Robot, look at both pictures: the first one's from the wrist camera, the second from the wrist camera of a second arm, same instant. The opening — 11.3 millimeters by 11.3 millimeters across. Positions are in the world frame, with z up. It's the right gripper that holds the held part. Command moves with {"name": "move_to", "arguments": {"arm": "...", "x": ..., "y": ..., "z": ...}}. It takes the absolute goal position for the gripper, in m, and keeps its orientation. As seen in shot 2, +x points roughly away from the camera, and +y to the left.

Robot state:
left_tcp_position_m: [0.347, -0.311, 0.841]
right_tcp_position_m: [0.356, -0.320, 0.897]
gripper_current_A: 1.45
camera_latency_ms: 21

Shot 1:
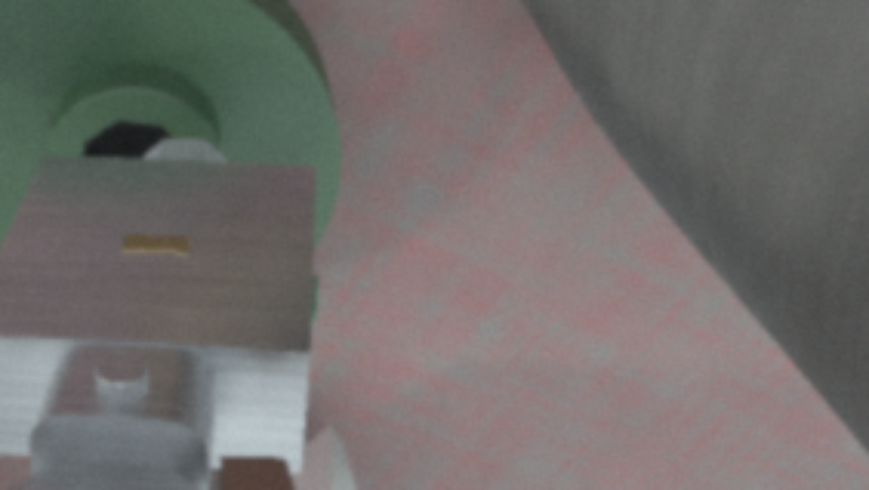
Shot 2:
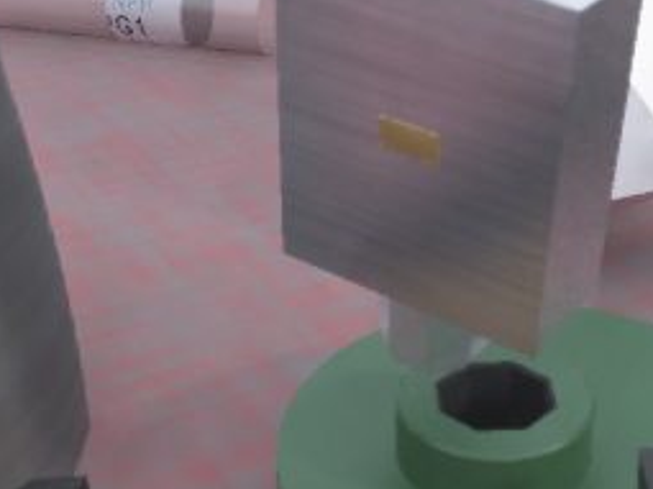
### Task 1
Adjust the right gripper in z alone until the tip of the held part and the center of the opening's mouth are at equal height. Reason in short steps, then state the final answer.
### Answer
Now at [0.356, -0.320, 0.897]
Move by [0.000, 0.000, -0.005]
x: 0.356 + 0.000 = 0.356
y: -0.320 + 0.000 = -0.320
z: 0.897 - 0.005 = 0.892
Answer: {"name": "move_to", "arguments": {"arm": "right", "x": 0.356, "y": -0.320, "z": 0.892}}

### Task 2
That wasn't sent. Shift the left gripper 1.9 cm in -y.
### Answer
{"name": "move_to", "arguments": {"arm": "left", "x": 0.347, "y": -0.330, "z": 0.841}}
